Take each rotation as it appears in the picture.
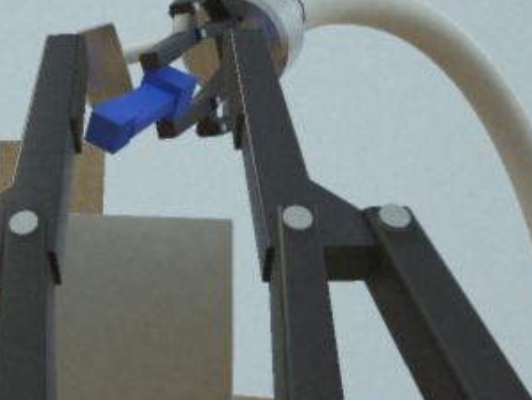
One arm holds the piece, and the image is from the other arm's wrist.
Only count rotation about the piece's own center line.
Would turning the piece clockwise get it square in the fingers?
No
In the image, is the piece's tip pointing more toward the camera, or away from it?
Toward
